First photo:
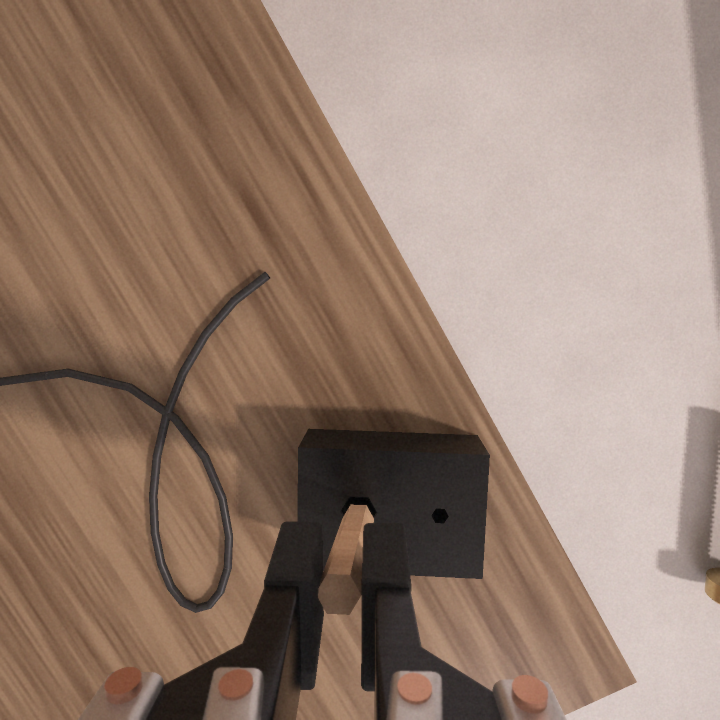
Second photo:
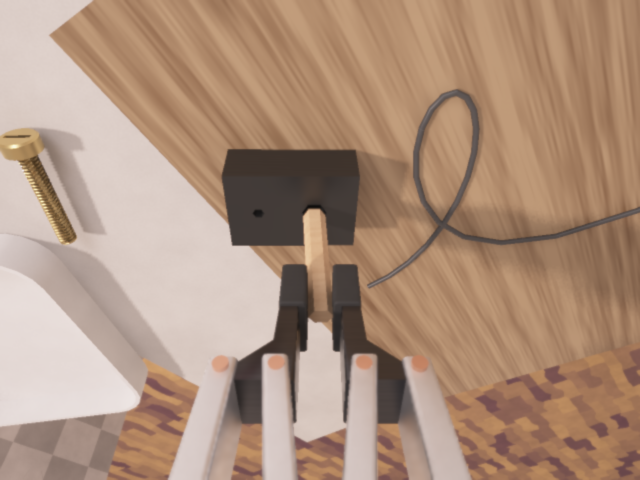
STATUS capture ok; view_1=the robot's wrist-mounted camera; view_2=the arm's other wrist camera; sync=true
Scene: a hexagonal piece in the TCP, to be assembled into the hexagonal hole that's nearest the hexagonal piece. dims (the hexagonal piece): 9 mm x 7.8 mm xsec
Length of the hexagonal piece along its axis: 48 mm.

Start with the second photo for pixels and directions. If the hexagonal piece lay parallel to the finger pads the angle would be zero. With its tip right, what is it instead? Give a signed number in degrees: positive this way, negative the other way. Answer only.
-3

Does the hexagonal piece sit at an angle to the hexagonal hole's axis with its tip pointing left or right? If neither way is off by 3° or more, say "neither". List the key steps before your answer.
Tip at (314, 216)
30 mm back along its center line: (318, 274)
If it were straight, that would be at (315, 267)
The difference has a component of 2.4 px right
At about 2.69 px/mm, that's 2.4 / 2.69 = 0.9 mm
Its rear end leans asin(0.9 / 30) = 2° that way, so its tip points left
Answer: neither

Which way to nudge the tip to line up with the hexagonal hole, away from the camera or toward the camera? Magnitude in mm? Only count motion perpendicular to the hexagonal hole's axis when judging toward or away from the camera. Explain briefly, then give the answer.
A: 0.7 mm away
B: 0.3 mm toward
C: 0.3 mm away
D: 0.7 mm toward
The second photo: tip at (314, 216), hexagonal hole at (314, 213)
The first photo: tip at (358, 518), hexagonal hole at (358, 512)
Let g be the gap along the axis, d the offset away from the second photo's camera, and s the offset to the right in the second photo
s ≈ 0.0 mm
In the second photo it looks 1.1 mm out along the axis: 0.63 g + 0.78 d = 1.1
In the first photo it looks 1.7 mm out along the axis: 0.41 g - 0.91 d + 0.11 s = 1.7
Solving: g = 2.6 mm, d = -0.7 mm
Answer: A

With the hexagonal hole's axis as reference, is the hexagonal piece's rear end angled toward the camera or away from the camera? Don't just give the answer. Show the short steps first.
If it were straight, the hexagonal piece would be seen about 39° from end-on
It's seen about 47° from end-on
Its rear end leans 47 - 39 = 8° away from the camera, so its tip points toward the camera
Answer: Away
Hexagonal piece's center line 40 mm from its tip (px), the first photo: (343, 576)
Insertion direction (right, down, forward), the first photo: [0.05, -0.13, 0.99]
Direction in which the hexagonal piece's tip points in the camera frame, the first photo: [0.08, 0.00, 1.00]
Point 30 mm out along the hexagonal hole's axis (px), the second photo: (315, 264)
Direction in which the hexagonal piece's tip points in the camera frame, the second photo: [-0.06, -0.76, 0.65]
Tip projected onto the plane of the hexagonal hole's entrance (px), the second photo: (314, 212)
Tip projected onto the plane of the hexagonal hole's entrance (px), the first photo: (358, 514)

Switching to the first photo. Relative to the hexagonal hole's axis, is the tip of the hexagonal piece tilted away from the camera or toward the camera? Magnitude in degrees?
Away, 7°
